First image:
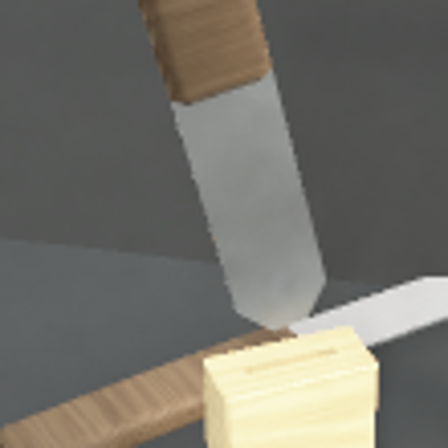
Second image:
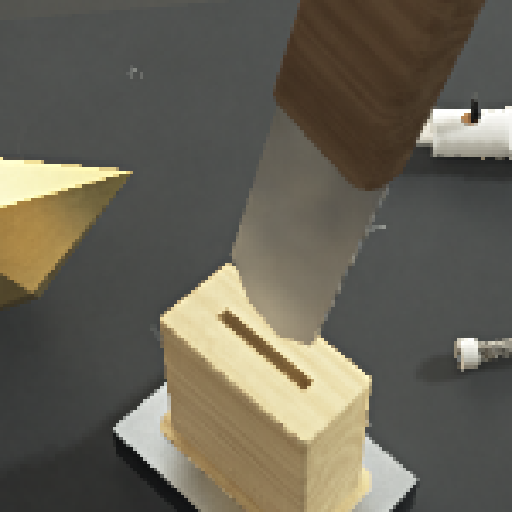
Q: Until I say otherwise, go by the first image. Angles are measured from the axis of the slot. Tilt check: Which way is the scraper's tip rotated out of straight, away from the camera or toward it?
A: The tip is rotated 5° away from the camera.
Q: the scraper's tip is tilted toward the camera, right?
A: no
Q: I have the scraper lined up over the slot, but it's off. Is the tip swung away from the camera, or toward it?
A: Away from the camera.
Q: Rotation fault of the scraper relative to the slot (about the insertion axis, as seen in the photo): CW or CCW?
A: CW
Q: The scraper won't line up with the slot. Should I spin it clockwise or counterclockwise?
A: Spin it 4° counterclockwise.
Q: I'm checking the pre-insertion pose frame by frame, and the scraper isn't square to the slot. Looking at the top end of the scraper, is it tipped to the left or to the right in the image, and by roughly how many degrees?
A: To the left, about 12°
